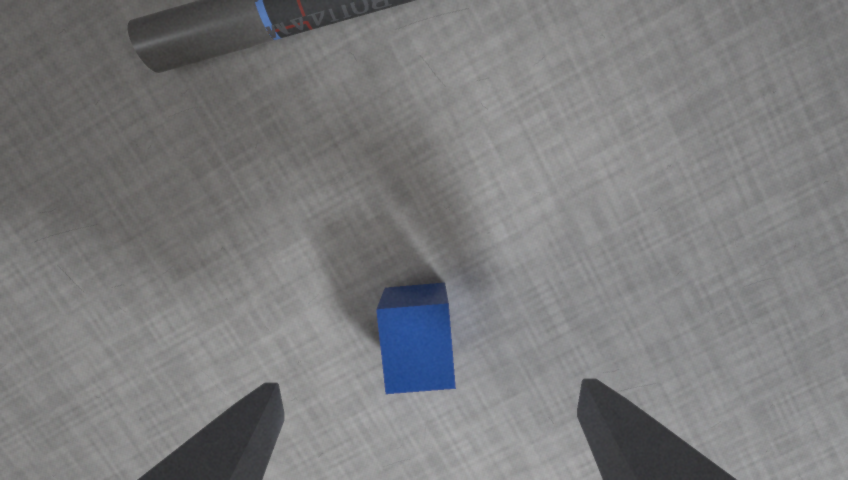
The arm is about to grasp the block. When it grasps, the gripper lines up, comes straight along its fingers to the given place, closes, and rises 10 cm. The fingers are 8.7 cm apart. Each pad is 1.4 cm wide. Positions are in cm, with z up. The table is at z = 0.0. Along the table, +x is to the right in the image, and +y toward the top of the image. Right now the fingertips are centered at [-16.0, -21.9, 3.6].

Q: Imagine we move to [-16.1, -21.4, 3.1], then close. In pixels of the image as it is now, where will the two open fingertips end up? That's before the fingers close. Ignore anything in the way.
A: [283, 374] and [571, 371]

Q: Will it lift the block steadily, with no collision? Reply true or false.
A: false
